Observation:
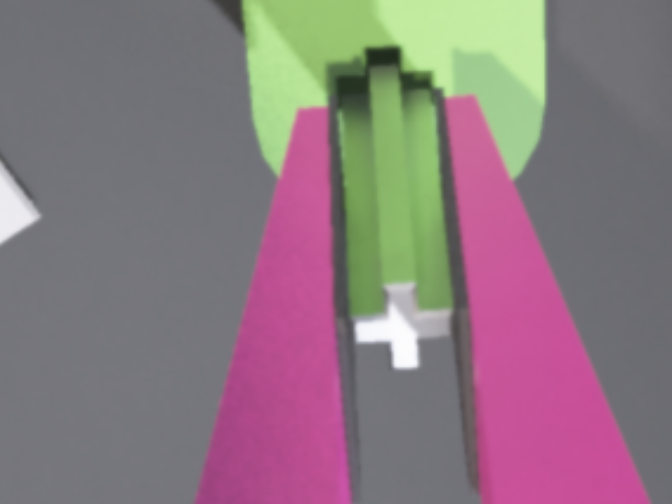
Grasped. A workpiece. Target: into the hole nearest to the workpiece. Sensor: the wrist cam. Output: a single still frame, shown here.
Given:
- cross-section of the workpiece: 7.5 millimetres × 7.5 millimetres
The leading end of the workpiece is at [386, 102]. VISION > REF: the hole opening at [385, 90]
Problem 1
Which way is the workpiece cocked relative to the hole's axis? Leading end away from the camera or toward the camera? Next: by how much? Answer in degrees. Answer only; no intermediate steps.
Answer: away, 0.2°
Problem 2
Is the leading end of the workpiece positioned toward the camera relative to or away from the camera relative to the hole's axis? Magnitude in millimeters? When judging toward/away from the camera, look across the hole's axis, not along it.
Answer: away, 1.1 mm
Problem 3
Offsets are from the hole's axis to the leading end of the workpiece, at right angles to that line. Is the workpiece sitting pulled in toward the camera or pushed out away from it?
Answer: Pushed out away from the camera, 1.1 mm.
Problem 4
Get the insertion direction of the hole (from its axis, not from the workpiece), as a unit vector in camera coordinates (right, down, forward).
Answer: [-0.01, -0.53, 0.85]
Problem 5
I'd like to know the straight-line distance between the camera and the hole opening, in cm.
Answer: 19.6 cm
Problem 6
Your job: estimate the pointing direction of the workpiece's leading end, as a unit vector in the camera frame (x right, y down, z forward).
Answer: [-0.01, -0.53, 0.85]
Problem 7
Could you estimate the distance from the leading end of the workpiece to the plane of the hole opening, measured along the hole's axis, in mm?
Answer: 0.2 mm
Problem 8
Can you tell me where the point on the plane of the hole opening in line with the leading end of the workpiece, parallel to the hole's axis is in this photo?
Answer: [386, 101]
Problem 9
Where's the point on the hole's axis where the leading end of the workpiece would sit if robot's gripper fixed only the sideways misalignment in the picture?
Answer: [385, 91]
